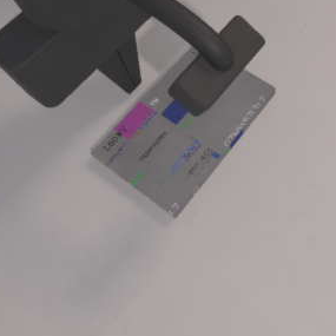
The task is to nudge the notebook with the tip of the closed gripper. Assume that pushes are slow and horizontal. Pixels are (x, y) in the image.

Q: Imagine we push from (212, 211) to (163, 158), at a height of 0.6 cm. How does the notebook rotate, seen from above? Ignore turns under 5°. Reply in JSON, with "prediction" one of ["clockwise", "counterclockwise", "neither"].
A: {"prediction": "clockwise"}
